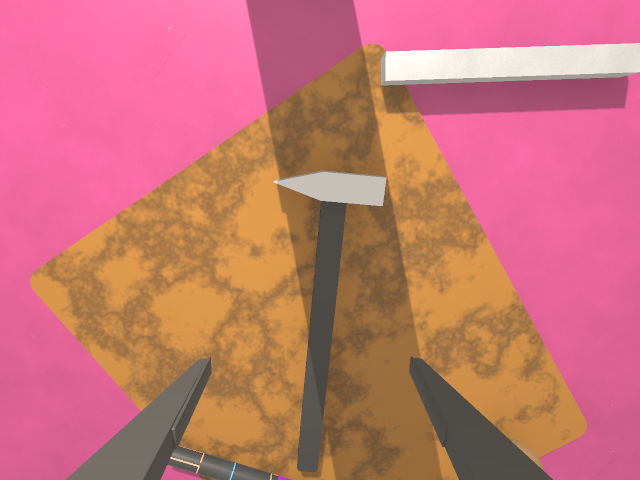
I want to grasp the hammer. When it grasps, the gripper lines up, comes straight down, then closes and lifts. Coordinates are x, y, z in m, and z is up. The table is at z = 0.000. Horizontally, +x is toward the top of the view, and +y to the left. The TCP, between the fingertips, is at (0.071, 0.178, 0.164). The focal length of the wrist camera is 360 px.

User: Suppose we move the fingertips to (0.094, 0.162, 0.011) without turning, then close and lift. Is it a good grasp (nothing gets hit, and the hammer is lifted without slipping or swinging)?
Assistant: Yes

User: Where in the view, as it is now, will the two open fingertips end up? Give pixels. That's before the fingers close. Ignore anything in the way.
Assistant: (286, 217) and (377, 217)

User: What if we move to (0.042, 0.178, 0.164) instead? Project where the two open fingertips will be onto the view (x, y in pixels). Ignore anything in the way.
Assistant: (217, 437) and (404, 435)

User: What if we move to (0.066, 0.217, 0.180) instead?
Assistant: (60, 411) and (289, 410)

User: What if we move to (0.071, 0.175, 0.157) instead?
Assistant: (223, 351) and (410, 351)

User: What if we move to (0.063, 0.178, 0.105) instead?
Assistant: (244, 310) and (377, 310)
